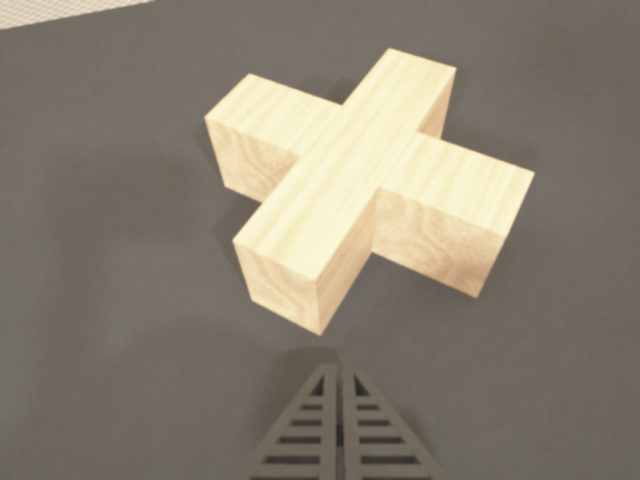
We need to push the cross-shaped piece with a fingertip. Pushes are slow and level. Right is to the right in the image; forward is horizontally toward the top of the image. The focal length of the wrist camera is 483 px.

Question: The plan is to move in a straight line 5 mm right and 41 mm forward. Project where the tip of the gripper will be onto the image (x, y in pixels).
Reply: (354, 235)

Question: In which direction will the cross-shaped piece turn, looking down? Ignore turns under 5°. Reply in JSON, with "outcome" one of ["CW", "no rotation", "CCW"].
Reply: {"outcome": "CW"}

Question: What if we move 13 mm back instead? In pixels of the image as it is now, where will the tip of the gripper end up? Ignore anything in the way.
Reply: (340, 430)

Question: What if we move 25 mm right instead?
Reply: (441, 371)
